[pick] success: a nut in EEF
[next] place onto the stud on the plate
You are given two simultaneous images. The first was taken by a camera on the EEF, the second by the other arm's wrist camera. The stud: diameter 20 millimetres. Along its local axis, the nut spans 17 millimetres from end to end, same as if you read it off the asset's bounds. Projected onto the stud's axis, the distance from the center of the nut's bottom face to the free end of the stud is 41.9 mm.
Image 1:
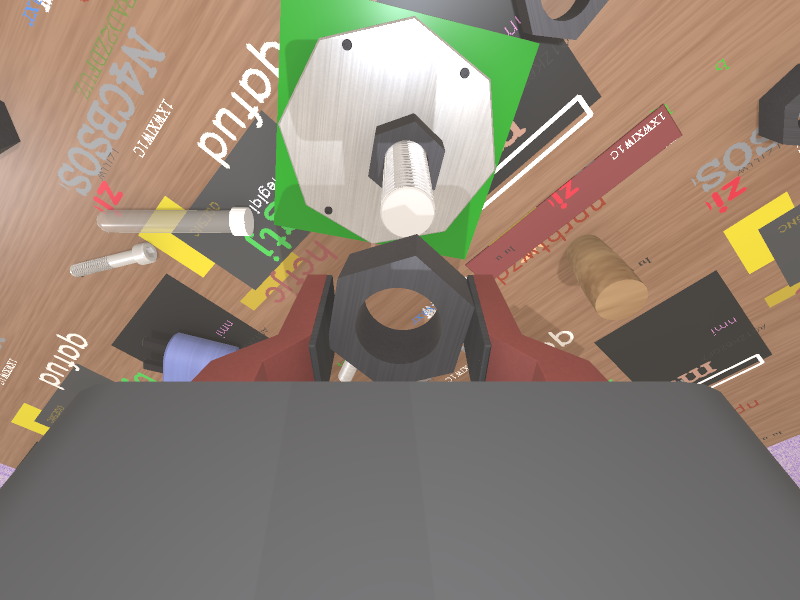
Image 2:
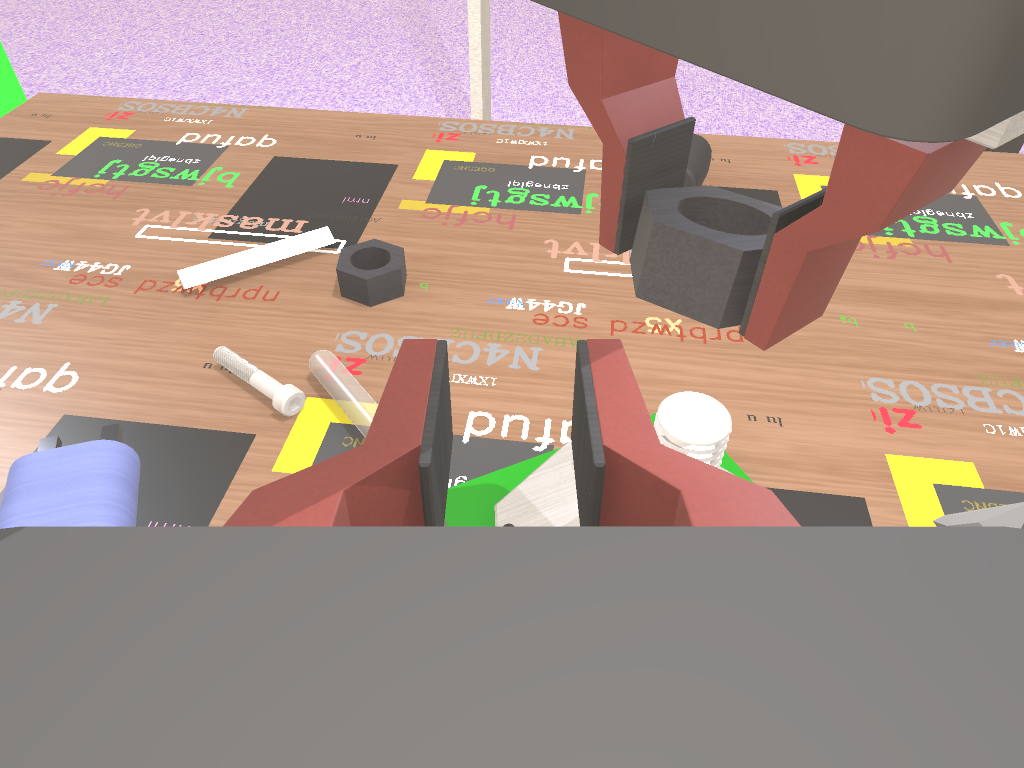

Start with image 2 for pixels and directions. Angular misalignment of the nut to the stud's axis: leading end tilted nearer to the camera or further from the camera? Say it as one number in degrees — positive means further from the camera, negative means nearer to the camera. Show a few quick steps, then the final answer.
Leading end at (704, 288)
10 mm back along its center line: (716, 246)
If it were straight, that would be at (713, 249)
The difference has a component of 4.6 px further from the camera
At about 2.52 px/mm, that's 4.6 / 2.52 = 1.8 mm
Its rear end leans asin(1.8 / 10) = 10° that way, so its leading end points nearer to the camera
=> -10
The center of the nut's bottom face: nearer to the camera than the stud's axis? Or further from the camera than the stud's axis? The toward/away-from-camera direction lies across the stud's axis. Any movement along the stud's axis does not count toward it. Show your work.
Image 2: leading end at (704, 288), stud at (694, 415)
Image 1: leading end at (401, 297), stud at (407, 214)
Let g be the gap along the axis, d the offset away from image 2's camera, and s the offset to the right in image 2
s ≈ -5.0 mm
In image 2 it looks 27.6 mm out along the axis: 0.72 g + 0.69 d + 0.01 s = 27.6
In image 1 it looks 22.3 mm out along the axis: 0.41 g - 0.78 d - 0.47 s = 22.3
Solving: g = 41.8 mm, d = -3.6 mm
=> nearer
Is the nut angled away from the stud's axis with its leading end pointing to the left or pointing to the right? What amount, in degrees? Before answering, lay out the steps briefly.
Leading end at (704, 288)
10 mm back along its center line: (716, 246)
If it were straight, that would be at (713, 249)
The difference has a component of 2.6 px to the right
At about 4.85 px/mm, that's 2.6 / 4.85 = 0.5 mm
Its rear end leans asin(0.5 / 10) = 3° that way, so its leading end points to the left
=> left, 3°
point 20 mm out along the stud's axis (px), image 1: (408, 241)
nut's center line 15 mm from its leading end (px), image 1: (398, 323)
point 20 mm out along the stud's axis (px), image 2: (709, 358)
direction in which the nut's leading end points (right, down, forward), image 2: [-0.12, 0.82, 0.56]
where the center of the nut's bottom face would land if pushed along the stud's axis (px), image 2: (673, 420)
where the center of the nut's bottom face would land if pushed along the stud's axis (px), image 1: (401, 229)
